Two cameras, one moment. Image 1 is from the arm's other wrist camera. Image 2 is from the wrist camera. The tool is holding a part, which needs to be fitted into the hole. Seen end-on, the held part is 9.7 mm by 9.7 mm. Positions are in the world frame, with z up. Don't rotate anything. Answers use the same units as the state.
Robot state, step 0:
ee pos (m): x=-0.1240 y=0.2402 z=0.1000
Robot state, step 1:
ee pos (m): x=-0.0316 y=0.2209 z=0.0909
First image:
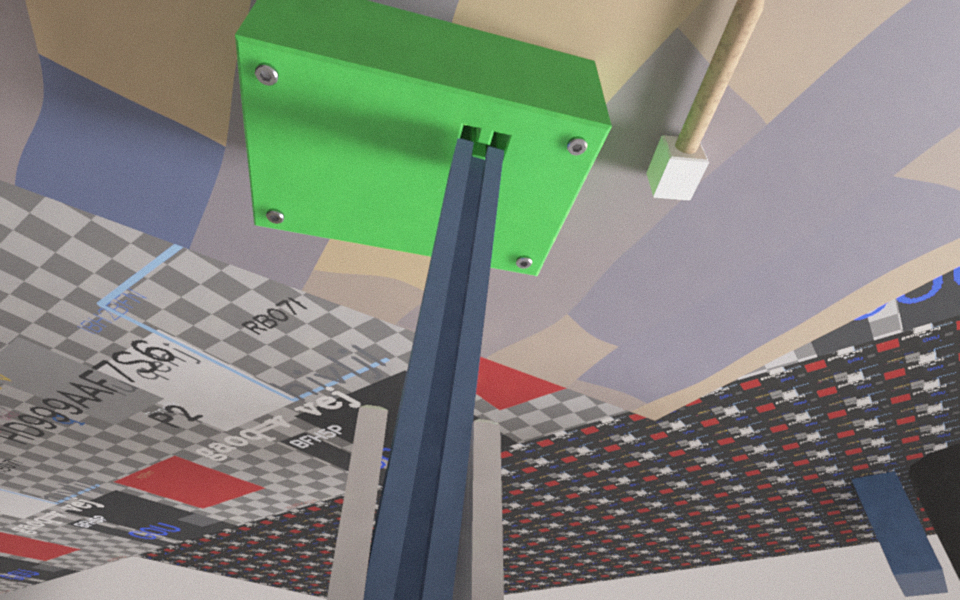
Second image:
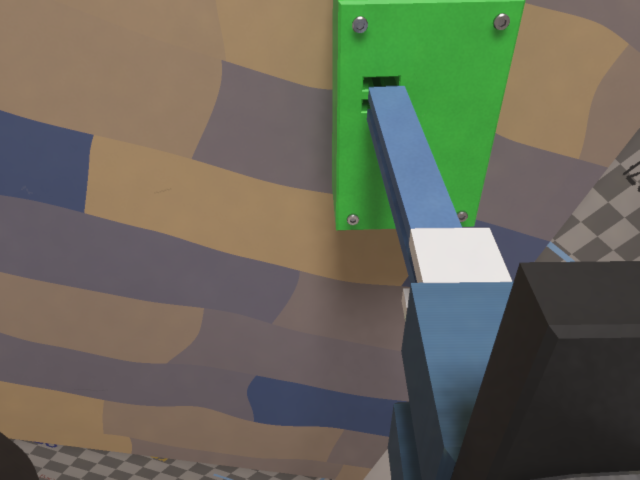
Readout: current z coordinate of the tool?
0.0909 m

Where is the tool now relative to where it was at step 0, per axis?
x=0.0924 y=-0.0193 z=-0.0091

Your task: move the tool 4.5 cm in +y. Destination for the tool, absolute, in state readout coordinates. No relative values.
x=-0.0316 y=0.2659 z=0.0909

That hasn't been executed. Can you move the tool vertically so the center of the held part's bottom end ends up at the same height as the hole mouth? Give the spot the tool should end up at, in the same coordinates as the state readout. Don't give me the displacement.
x=-0.0316 y=0.2209 z=0.0874
